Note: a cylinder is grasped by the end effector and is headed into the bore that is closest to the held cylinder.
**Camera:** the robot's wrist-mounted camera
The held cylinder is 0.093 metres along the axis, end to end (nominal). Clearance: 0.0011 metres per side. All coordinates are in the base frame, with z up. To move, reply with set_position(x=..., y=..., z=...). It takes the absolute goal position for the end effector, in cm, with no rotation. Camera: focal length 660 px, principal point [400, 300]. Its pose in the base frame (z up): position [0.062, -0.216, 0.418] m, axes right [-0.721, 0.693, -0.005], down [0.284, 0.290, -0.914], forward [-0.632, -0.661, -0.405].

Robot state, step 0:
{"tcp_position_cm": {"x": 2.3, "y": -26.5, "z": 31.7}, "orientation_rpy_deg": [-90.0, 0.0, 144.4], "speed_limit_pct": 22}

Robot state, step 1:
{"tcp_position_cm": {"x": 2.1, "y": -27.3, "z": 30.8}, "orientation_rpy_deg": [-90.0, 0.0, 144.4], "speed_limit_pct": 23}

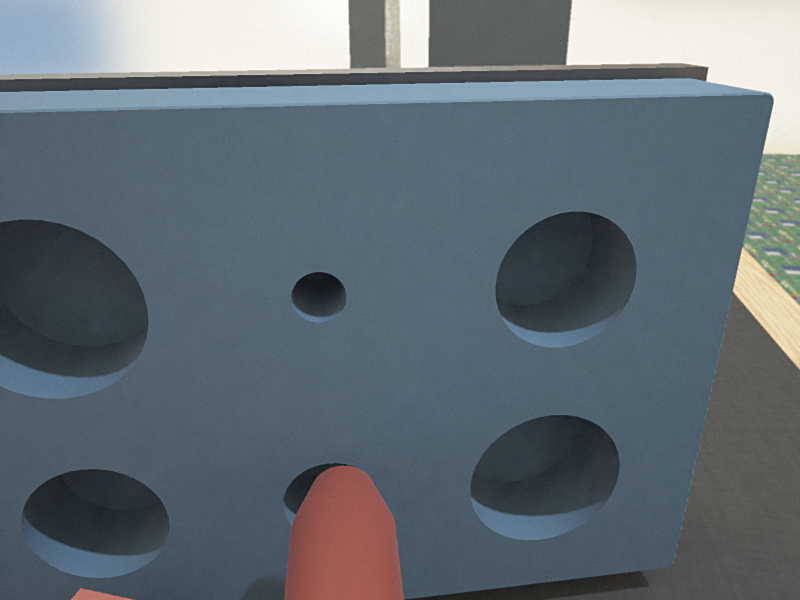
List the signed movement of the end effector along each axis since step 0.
{"x": -0.2, "y": -0.8, "z": -0.9}

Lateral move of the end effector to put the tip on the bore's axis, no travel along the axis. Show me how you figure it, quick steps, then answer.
Now at {"x": 2.1, "y": -27.3, "z": 30.8}
Move by {"x": 0.2, "y": -0.2, "z": -1.3}
x: 2.1 + 0.2 = 2.3
y: -27.3 - 0.2 = -27.5
z: 30.8 - 1.3 = 29.5
Final answer: set_position(x=2.3, y=-27.5, z=29.5)
